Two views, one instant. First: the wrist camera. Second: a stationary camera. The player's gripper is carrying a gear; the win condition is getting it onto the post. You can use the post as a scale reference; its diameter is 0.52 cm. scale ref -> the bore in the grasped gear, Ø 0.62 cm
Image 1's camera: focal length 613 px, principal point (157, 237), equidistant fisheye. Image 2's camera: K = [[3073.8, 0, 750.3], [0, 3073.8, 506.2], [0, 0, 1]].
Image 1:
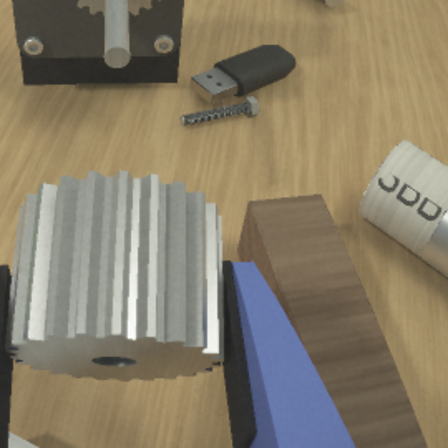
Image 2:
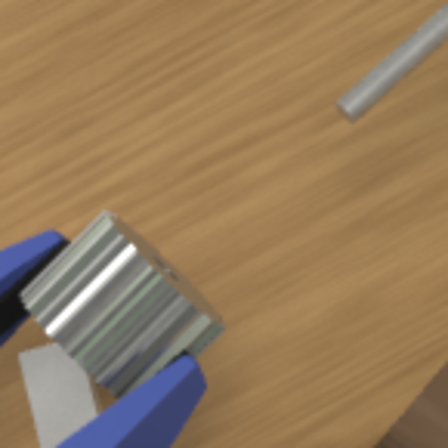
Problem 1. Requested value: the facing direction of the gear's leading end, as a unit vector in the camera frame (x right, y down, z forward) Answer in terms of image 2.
[0.71, -0.70, -0.02]
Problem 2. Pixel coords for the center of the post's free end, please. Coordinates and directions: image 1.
(117, 57)
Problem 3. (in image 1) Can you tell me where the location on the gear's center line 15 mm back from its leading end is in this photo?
(115, 318)
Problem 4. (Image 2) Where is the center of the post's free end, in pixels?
(344, 113)
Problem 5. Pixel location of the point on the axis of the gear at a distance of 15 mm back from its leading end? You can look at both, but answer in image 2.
(107, 328)
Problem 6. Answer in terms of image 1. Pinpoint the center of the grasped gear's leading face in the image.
(120, 220)
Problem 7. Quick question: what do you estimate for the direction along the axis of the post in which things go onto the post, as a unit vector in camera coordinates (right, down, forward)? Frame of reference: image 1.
[-0.06, -0.78, 0.63]
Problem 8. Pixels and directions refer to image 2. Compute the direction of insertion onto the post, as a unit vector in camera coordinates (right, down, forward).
[0.69, -0.68, 0.25]
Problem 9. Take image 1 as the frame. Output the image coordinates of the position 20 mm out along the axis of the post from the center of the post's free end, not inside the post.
(118, 121)
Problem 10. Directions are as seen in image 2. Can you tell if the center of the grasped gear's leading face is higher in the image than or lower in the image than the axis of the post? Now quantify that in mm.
higher, 0.3 mm
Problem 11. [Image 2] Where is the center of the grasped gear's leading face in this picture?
(166, 269)
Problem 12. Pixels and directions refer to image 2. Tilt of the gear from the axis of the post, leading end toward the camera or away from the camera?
toward
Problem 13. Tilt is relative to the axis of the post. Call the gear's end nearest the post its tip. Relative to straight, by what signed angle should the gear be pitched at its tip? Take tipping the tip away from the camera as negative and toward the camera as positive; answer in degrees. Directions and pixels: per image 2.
-15°
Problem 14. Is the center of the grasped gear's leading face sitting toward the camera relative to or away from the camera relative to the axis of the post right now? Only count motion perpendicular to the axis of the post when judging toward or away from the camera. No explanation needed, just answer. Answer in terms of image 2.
toward
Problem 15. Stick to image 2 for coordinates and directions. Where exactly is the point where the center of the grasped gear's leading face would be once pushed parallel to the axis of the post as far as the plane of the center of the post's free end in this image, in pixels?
(343, 111)
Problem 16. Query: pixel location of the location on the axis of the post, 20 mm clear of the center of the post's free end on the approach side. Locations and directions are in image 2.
(263, 184)
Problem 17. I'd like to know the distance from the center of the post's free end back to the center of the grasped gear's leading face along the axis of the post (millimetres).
43.6 mm
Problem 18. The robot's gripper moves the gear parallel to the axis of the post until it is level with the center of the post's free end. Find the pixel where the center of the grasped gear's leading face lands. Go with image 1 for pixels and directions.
(117, 54)
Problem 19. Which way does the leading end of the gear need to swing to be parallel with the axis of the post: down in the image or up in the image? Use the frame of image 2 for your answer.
down
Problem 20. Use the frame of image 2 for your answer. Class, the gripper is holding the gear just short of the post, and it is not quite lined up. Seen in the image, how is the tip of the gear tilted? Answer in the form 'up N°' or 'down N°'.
up 3°
